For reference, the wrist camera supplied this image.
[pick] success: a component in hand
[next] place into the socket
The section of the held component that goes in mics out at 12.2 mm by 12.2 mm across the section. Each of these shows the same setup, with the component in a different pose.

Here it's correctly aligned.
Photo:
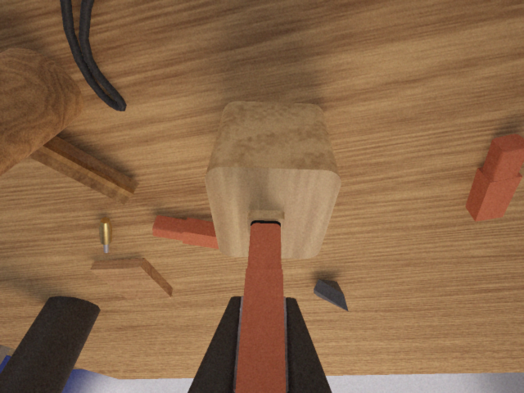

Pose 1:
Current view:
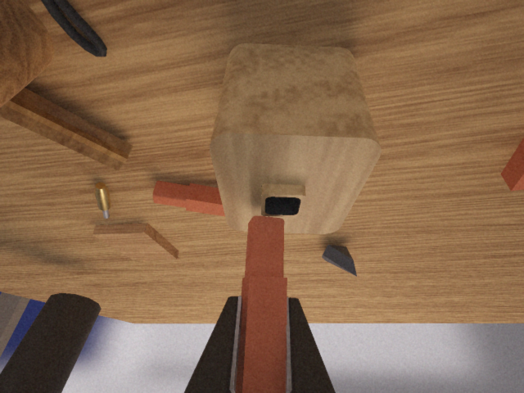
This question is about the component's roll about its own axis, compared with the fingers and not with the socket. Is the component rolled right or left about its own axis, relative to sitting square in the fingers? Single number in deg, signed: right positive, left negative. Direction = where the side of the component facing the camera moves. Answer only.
13
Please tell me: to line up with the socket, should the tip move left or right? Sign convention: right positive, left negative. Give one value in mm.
6.0
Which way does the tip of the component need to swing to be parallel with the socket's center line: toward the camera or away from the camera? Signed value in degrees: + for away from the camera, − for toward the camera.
12
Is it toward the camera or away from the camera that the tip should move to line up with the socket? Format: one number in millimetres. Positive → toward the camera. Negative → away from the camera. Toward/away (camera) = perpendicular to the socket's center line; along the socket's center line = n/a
8.2
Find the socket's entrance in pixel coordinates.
(282, 206)

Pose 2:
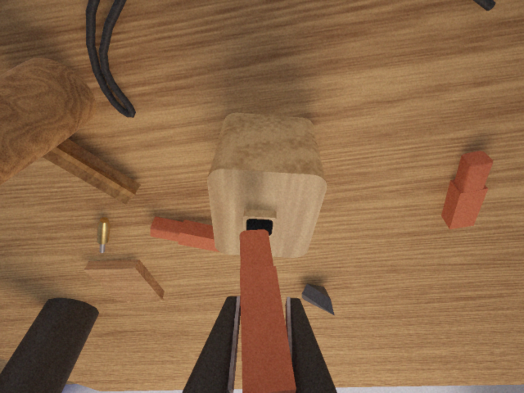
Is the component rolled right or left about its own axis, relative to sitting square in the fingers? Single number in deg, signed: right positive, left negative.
0
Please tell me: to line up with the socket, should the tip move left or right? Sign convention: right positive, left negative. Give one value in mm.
2.0
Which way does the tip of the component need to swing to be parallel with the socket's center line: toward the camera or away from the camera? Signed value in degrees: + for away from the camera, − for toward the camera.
-9
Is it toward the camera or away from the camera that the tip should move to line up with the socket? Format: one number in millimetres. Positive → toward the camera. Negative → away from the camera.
-3.4
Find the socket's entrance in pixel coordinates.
(259, 227)

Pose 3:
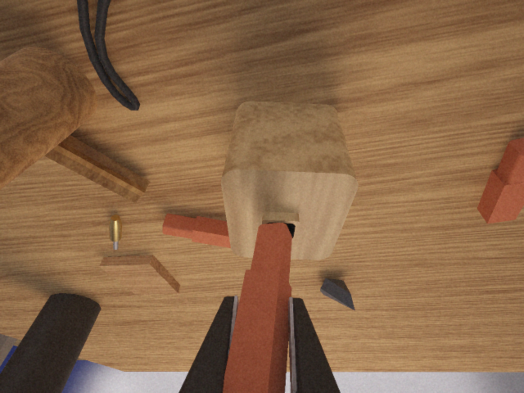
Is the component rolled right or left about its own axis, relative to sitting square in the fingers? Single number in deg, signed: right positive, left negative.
-20
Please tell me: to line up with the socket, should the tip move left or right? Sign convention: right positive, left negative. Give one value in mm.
1.7
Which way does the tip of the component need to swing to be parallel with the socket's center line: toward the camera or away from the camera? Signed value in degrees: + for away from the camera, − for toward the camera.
0
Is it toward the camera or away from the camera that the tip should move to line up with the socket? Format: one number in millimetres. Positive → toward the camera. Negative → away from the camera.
-0.9
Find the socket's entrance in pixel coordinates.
(279, 231)

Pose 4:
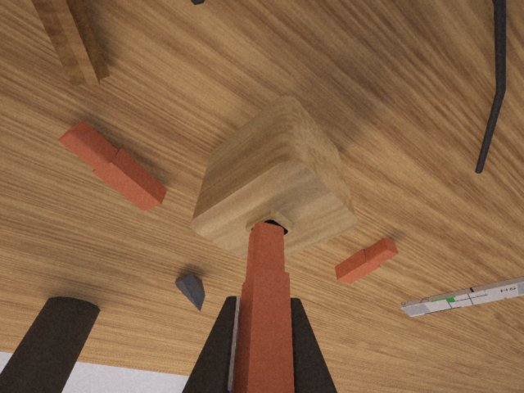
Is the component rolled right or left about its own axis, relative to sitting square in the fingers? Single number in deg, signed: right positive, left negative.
19
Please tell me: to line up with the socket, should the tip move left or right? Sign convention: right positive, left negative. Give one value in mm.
1.4
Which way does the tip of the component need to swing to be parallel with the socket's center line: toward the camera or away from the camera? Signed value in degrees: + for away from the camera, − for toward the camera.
0
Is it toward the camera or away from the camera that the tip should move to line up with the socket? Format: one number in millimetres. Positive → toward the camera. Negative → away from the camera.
-0.2
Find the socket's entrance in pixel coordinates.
(269, 231)

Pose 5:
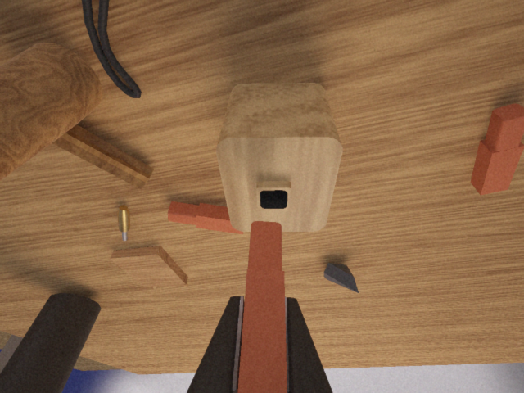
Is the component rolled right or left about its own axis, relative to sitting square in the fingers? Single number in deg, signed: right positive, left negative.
4
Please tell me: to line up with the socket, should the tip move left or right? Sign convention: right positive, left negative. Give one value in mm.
3.3
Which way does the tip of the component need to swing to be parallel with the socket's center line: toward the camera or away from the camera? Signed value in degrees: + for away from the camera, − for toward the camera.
4
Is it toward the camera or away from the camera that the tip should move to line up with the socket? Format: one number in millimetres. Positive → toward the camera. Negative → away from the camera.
1.2
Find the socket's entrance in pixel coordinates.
(273, 199)

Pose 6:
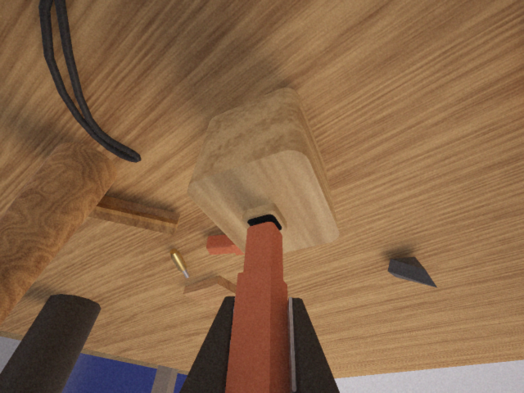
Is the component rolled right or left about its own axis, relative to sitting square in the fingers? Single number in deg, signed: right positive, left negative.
-26
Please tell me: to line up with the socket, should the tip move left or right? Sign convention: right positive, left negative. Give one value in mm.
-0.1
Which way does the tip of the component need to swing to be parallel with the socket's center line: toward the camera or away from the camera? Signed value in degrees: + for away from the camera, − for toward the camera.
0
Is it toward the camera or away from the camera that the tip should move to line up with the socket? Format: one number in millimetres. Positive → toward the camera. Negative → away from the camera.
0.0
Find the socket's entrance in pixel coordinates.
(265, 225)
